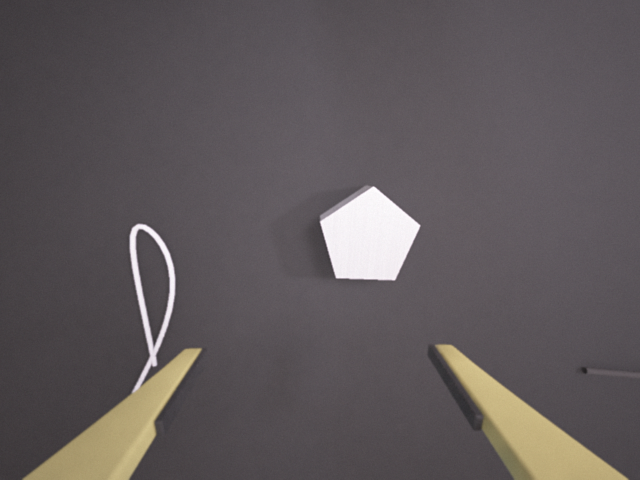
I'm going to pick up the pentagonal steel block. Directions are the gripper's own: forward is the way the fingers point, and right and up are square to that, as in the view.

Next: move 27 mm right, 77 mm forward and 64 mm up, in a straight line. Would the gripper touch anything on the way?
No.

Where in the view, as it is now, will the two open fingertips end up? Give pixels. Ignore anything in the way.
(293, 178) and (429, 177)

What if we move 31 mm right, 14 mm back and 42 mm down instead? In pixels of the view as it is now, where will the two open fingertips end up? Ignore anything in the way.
(292, 475) and (517, 471)

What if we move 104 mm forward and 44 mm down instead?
(266, 317) and (370, 316)

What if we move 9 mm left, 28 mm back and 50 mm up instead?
(105, 242) and (455, 238)

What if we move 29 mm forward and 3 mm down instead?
(233, 320) and (403, 317)

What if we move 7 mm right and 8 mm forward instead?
(235, 339) and (436, 336)

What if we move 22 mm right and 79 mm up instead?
(255, 129) and (519, 127)

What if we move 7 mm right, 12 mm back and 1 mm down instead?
(217, 378) and (461, 374)
